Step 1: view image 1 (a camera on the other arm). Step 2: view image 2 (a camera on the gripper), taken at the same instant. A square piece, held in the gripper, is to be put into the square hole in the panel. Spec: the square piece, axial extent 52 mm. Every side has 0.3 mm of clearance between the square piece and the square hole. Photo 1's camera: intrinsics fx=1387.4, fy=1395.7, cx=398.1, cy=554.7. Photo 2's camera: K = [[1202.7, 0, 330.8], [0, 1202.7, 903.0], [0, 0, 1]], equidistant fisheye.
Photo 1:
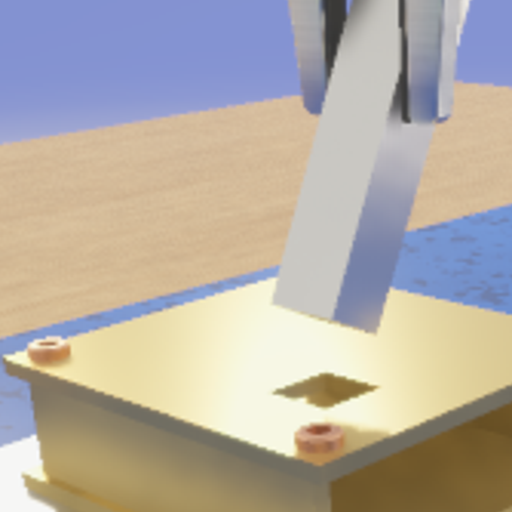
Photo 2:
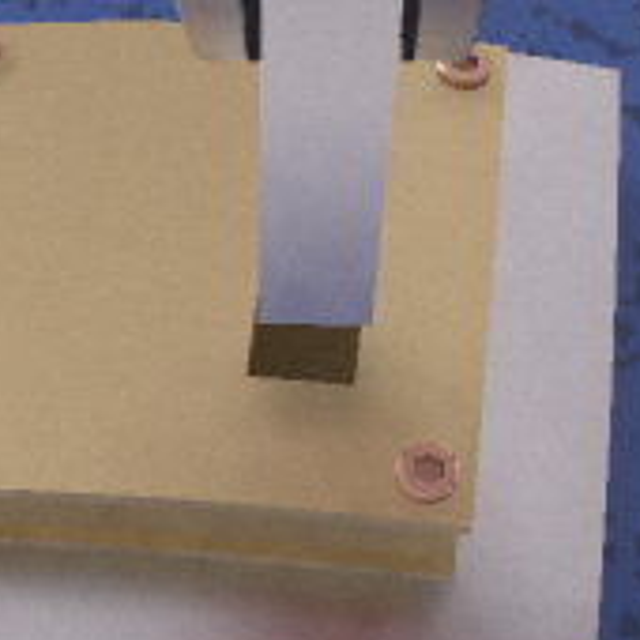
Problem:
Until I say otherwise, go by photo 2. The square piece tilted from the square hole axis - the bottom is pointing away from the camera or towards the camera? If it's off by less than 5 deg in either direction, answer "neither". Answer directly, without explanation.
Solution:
towards

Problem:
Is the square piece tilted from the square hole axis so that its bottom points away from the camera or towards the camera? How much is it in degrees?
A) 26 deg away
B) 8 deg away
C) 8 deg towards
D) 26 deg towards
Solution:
D

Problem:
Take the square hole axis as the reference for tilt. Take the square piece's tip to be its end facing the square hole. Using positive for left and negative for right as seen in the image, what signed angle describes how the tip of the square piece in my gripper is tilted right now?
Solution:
4°

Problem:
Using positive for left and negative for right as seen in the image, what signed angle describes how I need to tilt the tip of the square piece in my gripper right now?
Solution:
-4°

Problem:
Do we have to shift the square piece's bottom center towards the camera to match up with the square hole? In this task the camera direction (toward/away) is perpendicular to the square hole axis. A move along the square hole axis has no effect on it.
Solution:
no

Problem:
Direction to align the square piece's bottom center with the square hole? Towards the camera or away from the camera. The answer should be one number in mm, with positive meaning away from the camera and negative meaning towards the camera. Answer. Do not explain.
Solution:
1

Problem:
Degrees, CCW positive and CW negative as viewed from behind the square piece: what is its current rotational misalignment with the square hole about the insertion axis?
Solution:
6°

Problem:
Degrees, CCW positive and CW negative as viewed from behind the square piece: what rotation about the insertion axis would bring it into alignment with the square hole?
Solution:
-6°
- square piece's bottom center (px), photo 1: (323, 319)
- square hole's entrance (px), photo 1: (325, 389)
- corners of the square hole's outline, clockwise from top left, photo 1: (268, 392), (325, 371), (382, 387), (325, 409)
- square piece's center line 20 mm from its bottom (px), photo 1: (360, 186)
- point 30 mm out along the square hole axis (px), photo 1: (314, 189)
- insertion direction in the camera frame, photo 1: [0.03, 0.90, 0.44]
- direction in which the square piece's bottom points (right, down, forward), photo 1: [-0.27, 0.96, 0.11]
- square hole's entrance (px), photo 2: (305, 333)
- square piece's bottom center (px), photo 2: (314, 293)
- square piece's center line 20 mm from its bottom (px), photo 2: (323, 130)
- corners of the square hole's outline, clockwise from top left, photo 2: (258, 284), (365, 293), (354, 385), (245, 376)
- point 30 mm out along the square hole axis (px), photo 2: (299, 192)
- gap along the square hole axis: 11 mm
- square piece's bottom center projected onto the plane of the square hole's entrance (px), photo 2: (315, 339)
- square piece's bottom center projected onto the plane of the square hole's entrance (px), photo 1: (327, 392)
